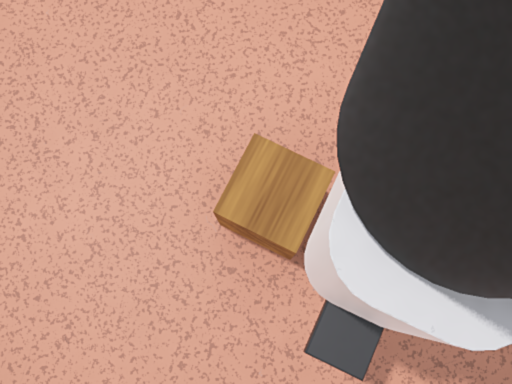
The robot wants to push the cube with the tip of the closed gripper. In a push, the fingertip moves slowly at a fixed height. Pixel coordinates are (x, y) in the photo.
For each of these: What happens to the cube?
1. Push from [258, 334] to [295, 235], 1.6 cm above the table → It slides, and turns counterclockwise by about 35° (seen from above).
